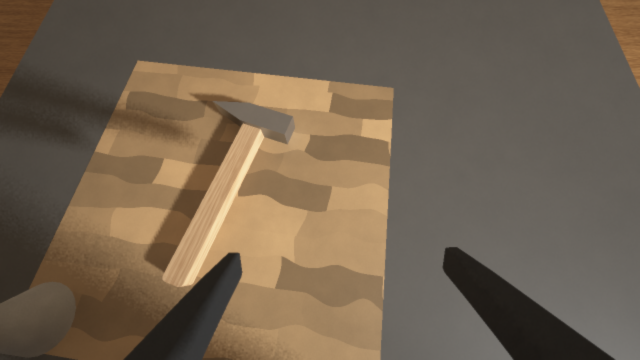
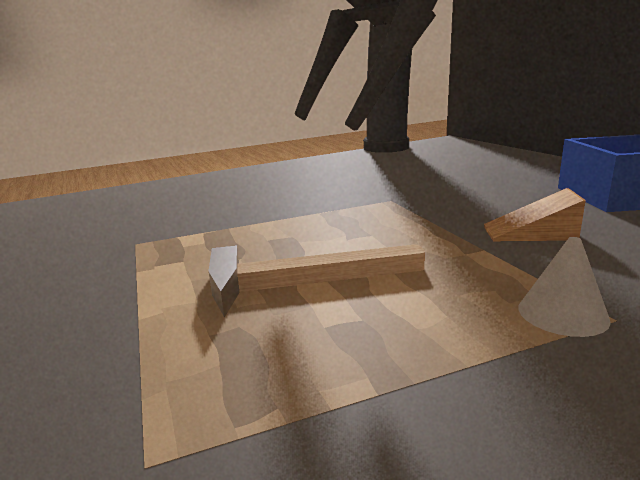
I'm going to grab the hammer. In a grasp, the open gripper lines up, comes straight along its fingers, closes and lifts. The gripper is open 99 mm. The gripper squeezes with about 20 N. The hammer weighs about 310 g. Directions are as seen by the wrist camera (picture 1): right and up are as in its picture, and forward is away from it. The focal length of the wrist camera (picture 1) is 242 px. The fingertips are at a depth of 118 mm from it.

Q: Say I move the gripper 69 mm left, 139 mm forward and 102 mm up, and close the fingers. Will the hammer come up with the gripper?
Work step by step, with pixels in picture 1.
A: Open fingertips: [218, 122] and [311, 119]
Their height above the table: 16 mm
Way in: clear.
The fingers overlap it by 13 mm from their tips.
Width at the pads: 57 mm
Once gripped, the pads press on it about 15° from head-on.
Weight: about 310 g
Center of mass: [256, 129]
The pads can hold that.
Answer: Yes

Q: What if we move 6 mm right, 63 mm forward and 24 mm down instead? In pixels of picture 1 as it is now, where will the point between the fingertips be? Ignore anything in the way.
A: [343, 264]

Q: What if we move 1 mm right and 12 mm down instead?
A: [345, 285]
